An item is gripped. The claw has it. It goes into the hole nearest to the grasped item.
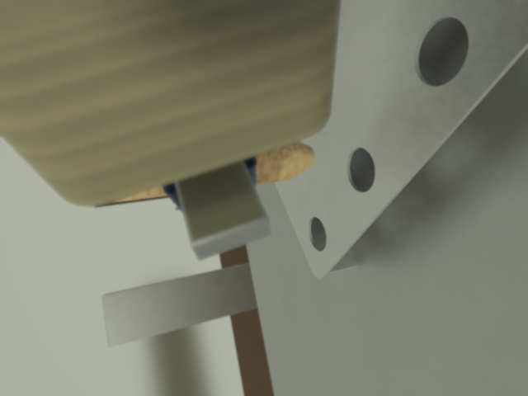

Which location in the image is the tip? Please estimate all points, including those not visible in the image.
[309, 156]

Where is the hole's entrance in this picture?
[360, 170]

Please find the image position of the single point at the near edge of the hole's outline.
[374, 169]

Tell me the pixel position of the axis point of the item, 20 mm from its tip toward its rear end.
[268, 160]

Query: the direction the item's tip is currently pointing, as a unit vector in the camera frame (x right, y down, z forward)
[0.93, -0.13, 0.35]

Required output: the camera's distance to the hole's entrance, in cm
16.2 cm

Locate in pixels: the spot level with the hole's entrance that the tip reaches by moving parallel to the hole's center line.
[349, 152]

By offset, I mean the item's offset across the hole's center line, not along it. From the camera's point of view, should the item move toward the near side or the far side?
Toward the near side.

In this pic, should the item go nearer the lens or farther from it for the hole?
Nearer

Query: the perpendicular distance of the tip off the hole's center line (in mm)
11 mm
